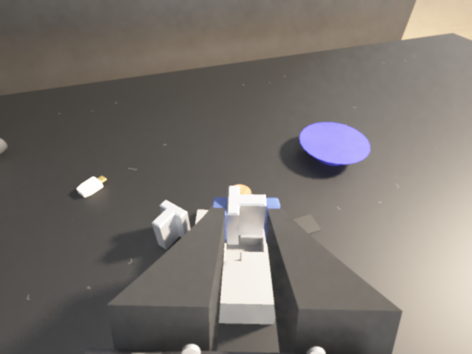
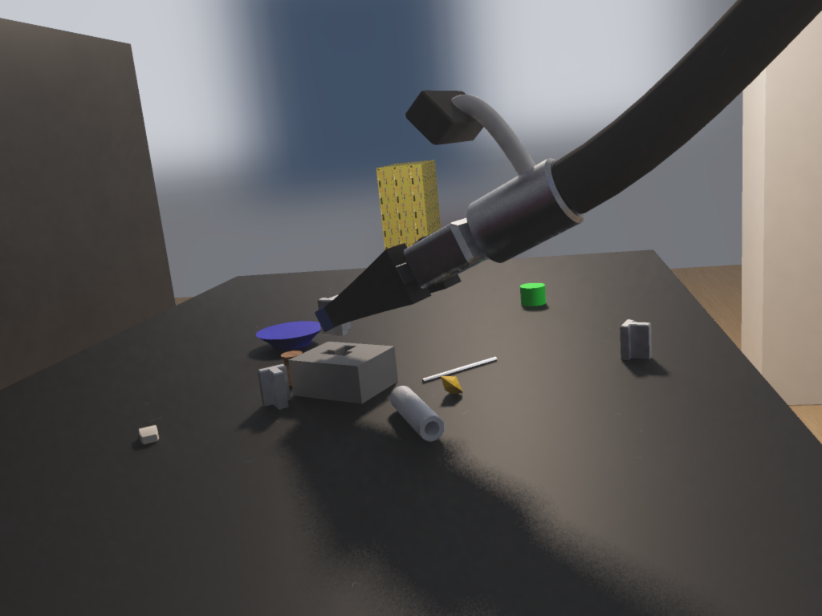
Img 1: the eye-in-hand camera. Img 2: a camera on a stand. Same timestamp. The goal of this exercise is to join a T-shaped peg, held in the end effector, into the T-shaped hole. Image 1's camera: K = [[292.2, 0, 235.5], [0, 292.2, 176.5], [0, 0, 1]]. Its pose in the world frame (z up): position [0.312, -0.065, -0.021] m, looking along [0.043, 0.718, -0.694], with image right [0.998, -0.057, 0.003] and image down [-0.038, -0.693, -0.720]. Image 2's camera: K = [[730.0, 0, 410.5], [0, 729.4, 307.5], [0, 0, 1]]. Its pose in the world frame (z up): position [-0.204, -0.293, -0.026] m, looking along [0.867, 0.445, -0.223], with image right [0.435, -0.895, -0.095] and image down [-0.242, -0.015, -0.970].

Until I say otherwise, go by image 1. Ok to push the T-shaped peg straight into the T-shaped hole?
Yes. It's lined up and straight, so slide it straight in.
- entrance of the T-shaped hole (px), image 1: (244, 243)
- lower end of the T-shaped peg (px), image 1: (245, 230)
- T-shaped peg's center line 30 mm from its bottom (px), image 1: (246, 201)
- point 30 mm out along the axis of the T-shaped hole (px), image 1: (245, 217)
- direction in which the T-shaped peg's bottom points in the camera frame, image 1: [0.00, 0.72, 0.70]
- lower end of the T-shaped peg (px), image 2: (339, 332)
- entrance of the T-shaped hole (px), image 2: (341, 350)
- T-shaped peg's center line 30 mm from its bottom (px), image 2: (336, 299)
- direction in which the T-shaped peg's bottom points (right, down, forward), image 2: [0.09, 0.97, 0.22]
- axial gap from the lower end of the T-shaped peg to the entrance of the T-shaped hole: 16 mm
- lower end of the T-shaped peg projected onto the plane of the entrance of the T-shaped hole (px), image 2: (342, 349)
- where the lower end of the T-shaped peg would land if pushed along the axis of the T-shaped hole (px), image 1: (244, 244)
